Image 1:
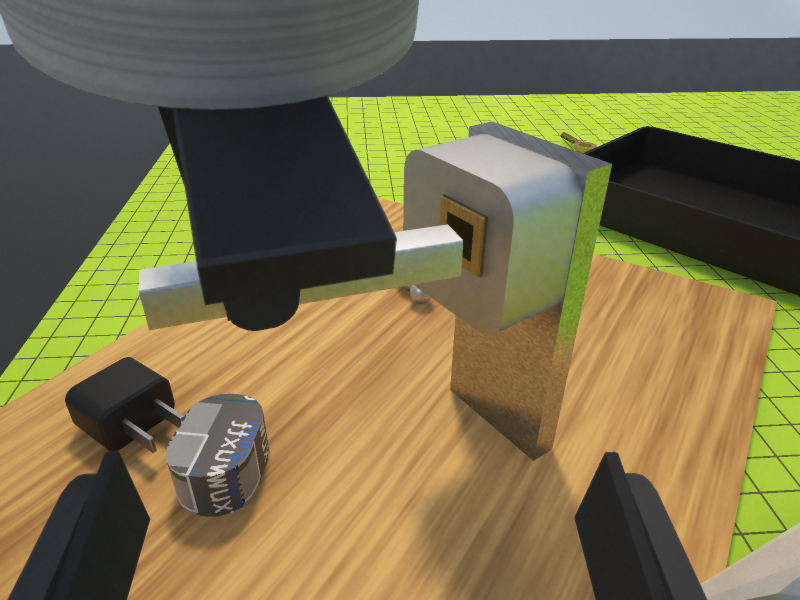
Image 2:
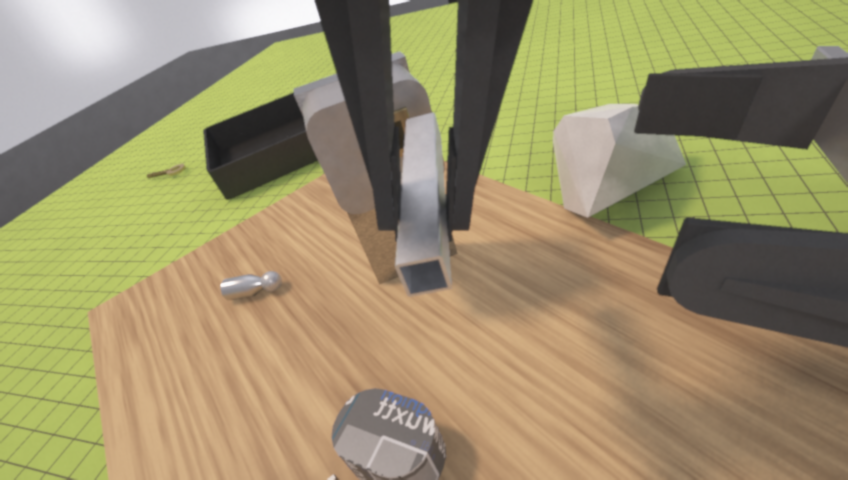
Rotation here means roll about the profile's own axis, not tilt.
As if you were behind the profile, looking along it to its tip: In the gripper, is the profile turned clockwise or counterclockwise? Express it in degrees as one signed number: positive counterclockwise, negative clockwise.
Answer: 15

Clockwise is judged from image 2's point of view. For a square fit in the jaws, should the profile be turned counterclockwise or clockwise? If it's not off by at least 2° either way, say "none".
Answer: Clockwise
